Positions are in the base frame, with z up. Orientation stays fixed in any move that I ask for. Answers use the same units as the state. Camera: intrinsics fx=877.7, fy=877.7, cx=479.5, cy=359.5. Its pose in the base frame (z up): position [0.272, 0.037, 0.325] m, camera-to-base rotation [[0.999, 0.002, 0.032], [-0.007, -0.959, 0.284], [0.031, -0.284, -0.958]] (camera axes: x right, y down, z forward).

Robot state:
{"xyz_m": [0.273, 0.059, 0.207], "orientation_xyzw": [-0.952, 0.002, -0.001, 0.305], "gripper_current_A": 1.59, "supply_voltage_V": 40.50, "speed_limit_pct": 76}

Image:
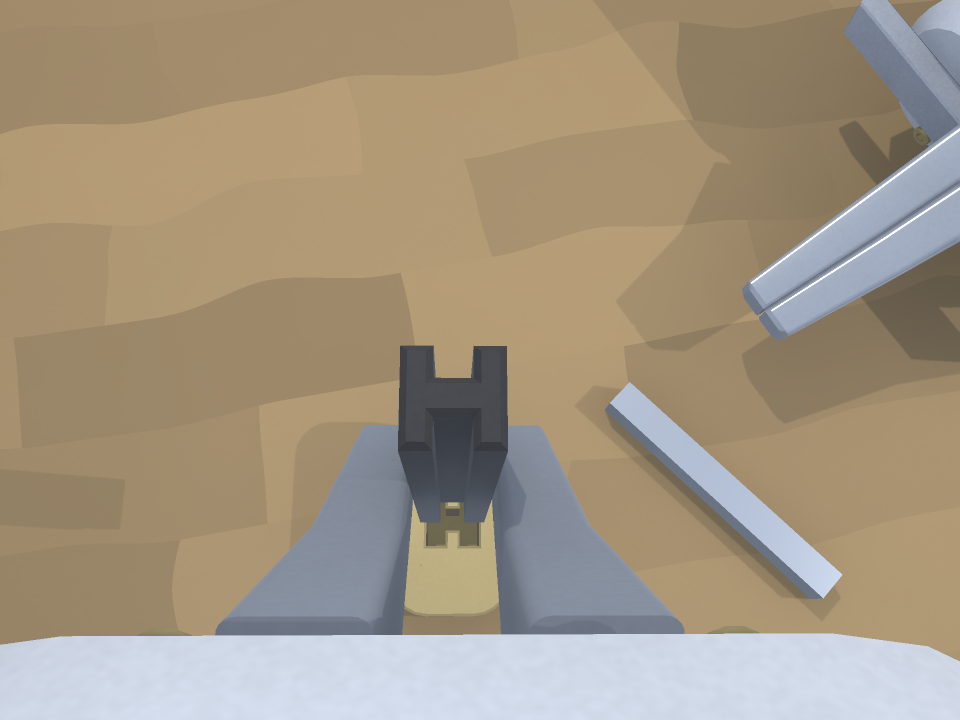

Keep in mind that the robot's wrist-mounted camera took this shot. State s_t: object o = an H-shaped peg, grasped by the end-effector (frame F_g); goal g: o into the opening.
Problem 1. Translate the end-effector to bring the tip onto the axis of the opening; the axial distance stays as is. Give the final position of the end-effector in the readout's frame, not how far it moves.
[0.273, 0.059, 0.207]
